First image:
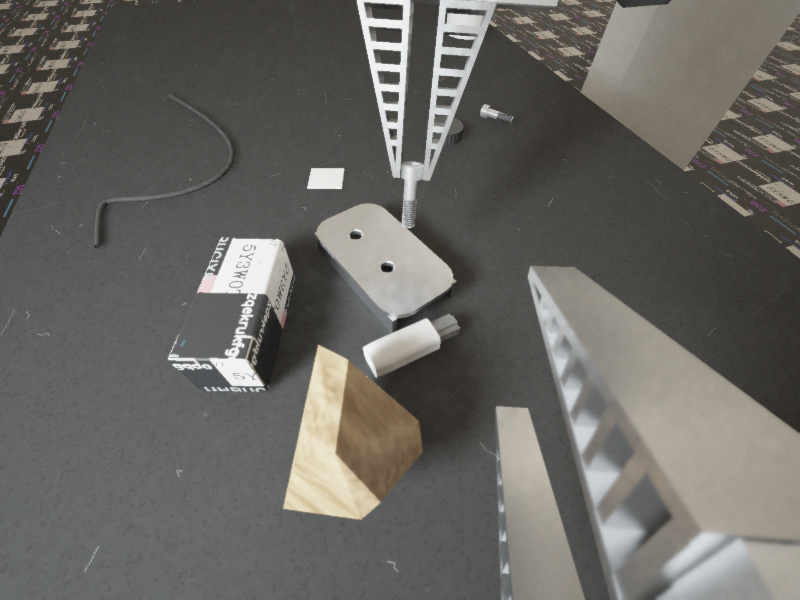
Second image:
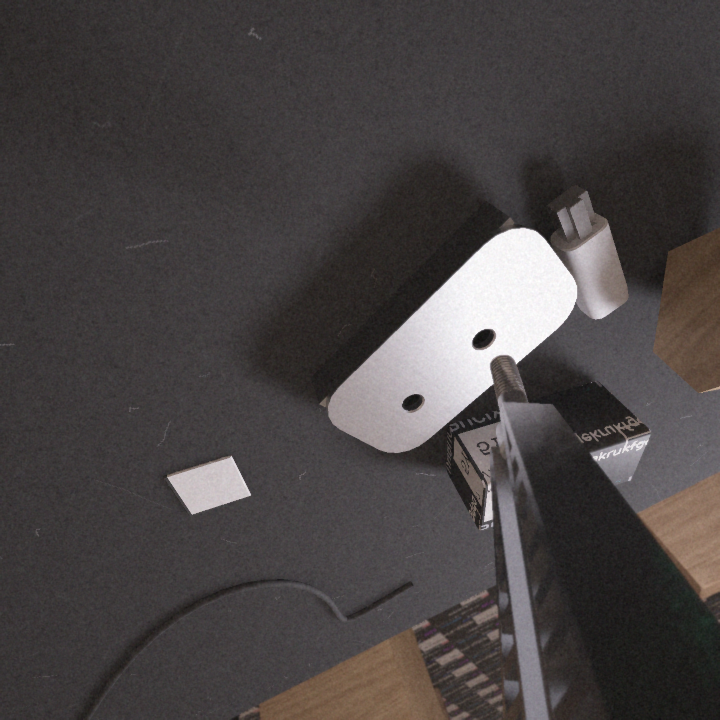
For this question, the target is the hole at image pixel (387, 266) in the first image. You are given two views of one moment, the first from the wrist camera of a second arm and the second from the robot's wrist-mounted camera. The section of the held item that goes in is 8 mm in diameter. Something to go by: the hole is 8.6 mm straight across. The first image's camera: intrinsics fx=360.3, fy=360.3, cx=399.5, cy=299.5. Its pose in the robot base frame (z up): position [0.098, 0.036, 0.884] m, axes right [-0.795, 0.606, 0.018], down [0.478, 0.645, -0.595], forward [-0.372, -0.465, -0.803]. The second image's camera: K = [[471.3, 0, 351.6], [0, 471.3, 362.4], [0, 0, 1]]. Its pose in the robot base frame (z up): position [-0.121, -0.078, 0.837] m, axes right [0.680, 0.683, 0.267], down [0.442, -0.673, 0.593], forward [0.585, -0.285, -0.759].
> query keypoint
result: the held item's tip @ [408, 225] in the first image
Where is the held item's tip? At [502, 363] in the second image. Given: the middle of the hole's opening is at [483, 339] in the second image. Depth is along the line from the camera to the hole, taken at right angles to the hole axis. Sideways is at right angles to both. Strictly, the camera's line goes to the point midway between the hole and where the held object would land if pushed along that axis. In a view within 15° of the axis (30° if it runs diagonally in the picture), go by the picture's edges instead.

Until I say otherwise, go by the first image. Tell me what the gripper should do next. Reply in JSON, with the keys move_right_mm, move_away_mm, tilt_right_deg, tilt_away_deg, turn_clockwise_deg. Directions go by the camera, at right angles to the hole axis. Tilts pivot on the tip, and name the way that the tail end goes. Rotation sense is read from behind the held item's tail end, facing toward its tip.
{"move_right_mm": -12.3, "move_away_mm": -8.7, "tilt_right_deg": -3, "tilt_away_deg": -20, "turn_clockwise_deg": 0}
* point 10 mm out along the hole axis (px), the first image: [387, 255]
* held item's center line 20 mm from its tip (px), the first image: [410, 191]
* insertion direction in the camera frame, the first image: [-0.02, 0.60, 0.80]
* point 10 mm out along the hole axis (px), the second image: [497, 355]
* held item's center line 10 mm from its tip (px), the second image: [508, 385]
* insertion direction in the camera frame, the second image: [-0.27, -0.59, 0.76]
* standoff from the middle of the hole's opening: 26.8 mm
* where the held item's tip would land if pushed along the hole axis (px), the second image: [462, 318]
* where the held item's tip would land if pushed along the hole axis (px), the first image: [406, 256]
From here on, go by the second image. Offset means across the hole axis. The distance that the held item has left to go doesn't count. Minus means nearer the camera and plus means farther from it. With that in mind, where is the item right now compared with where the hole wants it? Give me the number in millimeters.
-15.0 mm
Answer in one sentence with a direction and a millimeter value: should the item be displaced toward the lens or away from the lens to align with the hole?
It should be displaced 15.0 mm away from the lens.
